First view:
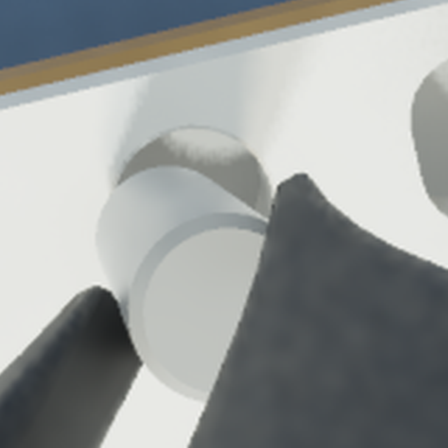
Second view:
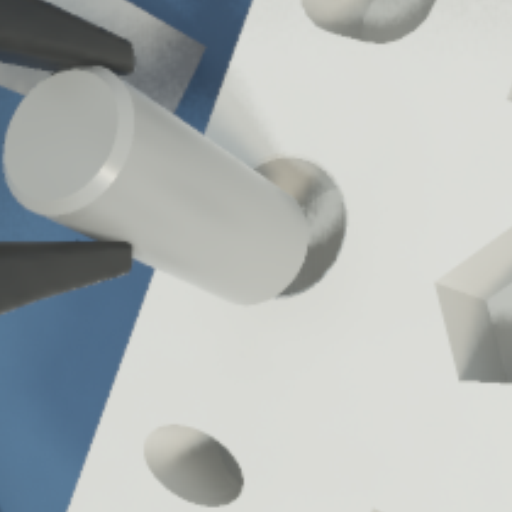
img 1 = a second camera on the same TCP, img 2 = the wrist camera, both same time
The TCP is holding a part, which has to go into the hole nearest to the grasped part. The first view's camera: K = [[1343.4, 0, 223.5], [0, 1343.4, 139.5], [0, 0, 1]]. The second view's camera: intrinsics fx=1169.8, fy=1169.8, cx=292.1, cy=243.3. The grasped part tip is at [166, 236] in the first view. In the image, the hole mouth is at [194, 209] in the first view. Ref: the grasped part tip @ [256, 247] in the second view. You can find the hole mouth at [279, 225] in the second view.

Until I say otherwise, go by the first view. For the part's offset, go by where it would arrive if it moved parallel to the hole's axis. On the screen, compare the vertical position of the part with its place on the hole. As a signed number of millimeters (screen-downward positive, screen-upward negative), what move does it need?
-2 mm
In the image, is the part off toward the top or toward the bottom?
Bottom
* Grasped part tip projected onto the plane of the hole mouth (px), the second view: [277, 253]
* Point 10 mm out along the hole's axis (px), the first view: [196, 224]
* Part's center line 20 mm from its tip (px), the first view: [186, 261]
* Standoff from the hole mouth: 7 mm
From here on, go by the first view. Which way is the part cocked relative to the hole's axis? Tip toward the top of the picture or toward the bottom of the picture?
Down
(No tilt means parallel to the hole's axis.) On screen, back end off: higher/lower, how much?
Higher, 3°
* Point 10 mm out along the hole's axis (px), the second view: [248, 214]
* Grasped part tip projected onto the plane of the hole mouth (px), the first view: [165, 226]
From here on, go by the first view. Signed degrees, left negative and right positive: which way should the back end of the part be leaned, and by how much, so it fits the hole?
-6°
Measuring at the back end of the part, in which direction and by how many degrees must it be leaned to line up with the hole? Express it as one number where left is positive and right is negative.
+6°
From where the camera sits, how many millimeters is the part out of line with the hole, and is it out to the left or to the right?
4 mm, to the left
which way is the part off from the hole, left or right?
left
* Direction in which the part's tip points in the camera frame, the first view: [-0.16, -0.08, 0.98]
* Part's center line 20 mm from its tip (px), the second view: [187, 207]
